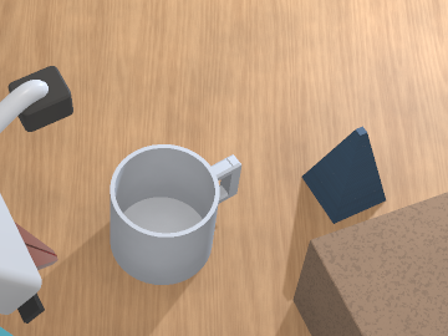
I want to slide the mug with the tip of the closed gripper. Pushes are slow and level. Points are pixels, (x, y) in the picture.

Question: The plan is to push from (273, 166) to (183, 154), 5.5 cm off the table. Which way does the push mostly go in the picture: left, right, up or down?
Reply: left

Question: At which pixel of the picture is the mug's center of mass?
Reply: (168, 216)

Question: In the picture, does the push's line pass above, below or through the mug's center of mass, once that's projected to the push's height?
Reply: Above it

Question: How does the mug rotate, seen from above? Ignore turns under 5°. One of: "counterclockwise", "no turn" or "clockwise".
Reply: counterclockwise
